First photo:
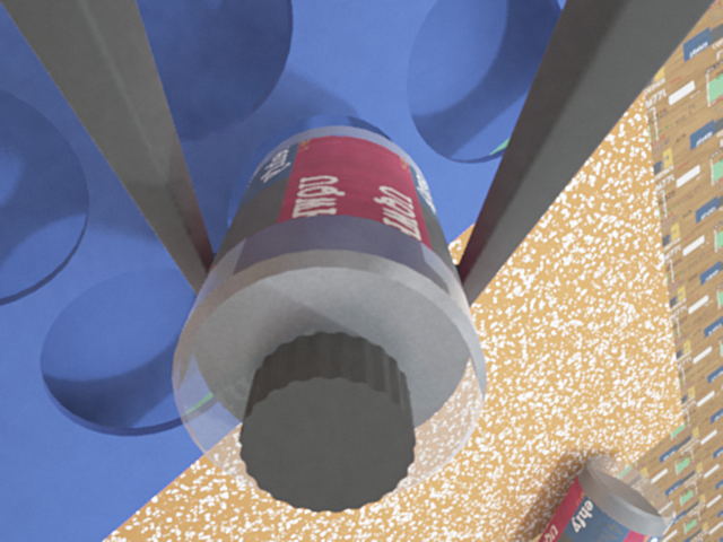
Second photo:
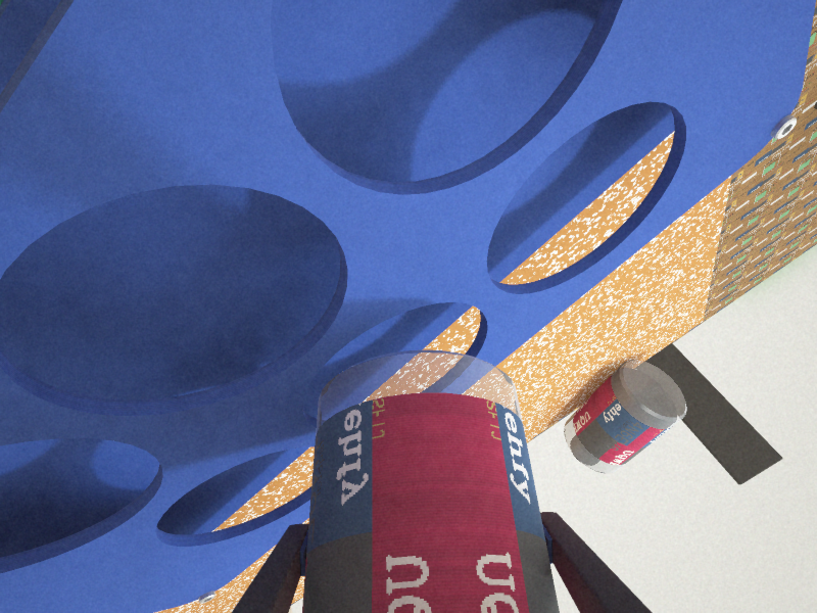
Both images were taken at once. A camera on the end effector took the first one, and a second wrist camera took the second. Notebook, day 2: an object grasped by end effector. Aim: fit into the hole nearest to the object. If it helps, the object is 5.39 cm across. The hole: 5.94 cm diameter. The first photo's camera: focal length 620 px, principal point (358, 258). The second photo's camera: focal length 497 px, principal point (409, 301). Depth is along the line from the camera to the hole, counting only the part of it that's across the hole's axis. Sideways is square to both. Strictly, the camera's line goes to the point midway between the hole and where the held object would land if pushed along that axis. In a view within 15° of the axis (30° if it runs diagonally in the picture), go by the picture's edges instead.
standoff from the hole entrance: 10.4 mm
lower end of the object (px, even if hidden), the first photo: (338, 216)
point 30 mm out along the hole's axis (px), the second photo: (451, 464)
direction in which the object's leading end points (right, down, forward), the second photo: [-0.04, -0.79, 0.61]
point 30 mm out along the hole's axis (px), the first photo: (366, 253)
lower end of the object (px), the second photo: (417, 398)
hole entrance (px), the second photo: (400, 373)
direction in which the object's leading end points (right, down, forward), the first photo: [-0.01, -0.43, 0.90]
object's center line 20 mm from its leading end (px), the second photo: (421, 470)

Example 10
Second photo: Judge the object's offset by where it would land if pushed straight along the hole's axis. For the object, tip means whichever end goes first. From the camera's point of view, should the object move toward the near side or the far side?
Toward the far side.

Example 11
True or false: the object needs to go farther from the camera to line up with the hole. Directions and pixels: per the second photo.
True
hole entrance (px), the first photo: (324, 211)

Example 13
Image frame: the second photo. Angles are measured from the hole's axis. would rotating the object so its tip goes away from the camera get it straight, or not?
no
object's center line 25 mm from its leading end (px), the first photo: (336, 253)
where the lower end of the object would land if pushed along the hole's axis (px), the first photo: (325, 203)
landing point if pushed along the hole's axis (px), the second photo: (400, 368)

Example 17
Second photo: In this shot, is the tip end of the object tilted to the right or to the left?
It's tilted to the right.

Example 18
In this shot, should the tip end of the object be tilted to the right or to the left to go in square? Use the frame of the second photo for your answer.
It should be tilted to the left.
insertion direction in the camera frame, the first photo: [-0.42, -0.43, 0.80]
